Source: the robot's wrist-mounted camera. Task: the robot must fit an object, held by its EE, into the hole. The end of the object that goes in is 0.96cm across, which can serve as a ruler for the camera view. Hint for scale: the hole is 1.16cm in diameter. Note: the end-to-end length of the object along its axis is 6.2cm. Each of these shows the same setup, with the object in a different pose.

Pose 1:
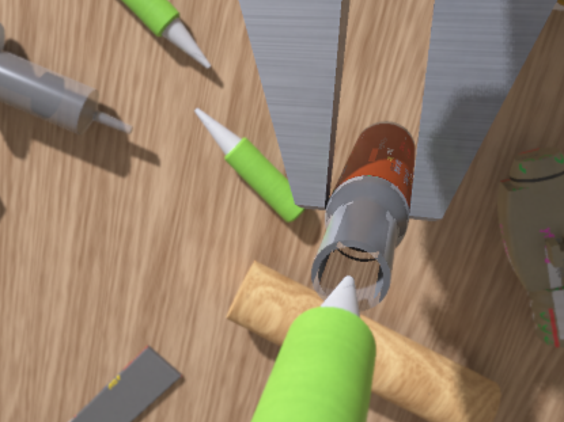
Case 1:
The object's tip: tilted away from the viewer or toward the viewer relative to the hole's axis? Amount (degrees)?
0.0°

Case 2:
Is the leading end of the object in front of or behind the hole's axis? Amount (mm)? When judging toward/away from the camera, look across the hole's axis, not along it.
0.1 mm in front

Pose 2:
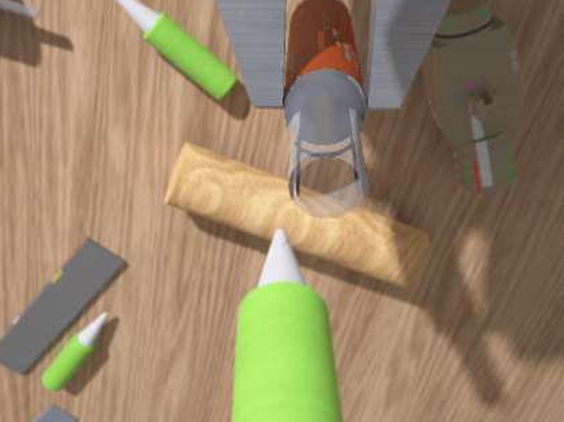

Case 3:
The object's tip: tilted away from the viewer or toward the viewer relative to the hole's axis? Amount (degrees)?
2.8° away

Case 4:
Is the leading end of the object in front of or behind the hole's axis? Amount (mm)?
3.6 mm behind
